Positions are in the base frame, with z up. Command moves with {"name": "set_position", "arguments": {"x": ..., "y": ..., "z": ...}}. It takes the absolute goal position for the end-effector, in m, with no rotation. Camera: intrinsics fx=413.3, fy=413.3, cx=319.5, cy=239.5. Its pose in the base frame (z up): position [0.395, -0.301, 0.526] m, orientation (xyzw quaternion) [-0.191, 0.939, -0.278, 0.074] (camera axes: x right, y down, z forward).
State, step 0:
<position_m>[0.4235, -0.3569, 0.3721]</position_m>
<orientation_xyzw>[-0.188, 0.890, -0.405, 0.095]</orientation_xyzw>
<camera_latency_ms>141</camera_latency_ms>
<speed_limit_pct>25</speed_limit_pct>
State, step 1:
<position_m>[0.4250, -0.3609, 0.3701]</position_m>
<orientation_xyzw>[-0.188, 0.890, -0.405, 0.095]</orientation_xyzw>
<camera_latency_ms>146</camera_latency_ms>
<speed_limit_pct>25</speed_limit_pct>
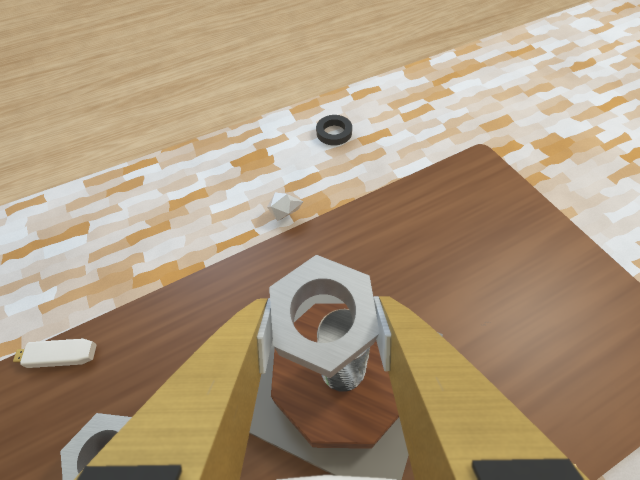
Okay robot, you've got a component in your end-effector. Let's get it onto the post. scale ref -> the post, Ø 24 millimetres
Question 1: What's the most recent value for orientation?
[-0.188, 0.890, -0.405, 0.095]

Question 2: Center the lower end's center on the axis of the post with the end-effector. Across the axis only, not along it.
{"name": "set_position", "arguments": {"x": 0.4160, "y": -0.3621, "z": 0.3701}}

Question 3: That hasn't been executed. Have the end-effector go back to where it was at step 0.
{"name": "set_position", "arguments": {"x": 0.4235, "y": -0.3569, "z": 0.3721}}
